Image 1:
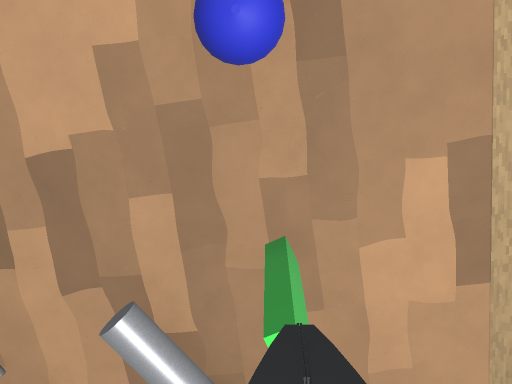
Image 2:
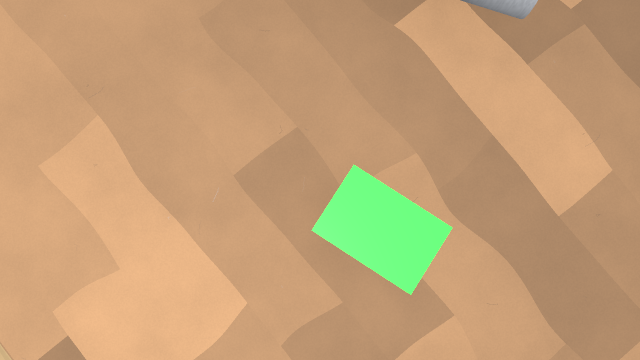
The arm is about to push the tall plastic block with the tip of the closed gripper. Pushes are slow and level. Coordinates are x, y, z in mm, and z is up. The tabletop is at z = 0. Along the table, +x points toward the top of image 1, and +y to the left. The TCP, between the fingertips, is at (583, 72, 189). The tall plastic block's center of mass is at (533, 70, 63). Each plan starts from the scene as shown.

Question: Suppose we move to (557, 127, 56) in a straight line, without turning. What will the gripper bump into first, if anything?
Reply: Nothing

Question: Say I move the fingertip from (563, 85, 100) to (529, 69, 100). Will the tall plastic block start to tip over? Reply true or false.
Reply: true
